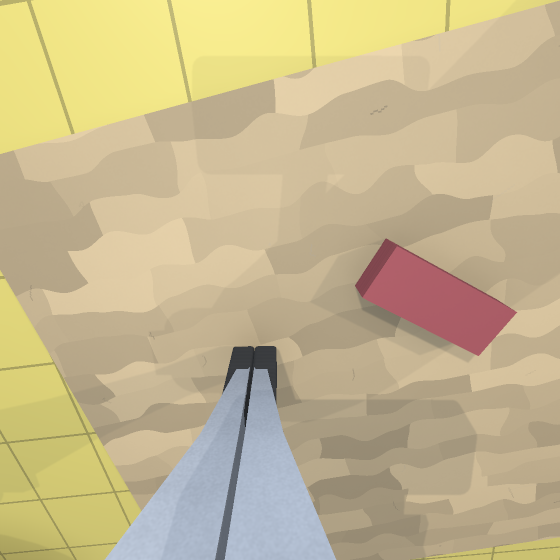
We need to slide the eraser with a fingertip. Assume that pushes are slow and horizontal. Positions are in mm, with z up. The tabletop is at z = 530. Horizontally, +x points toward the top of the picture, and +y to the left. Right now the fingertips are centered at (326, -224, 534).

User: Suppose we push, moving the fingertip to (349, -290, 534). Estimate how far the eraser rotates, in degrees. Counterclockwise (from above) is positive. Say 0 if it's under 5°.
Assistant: 0

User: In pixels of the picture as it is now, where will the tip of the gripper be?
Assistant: (427, 307)

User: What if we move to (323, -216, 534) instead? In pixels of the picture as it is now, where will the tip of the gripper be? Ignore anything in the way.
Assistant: (235, 365)

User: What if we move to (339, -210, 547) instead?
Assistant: (214, 348)

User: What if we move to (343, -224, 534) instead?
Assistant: (254, 322)

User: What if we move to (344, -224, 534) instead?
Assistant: (254, 319)
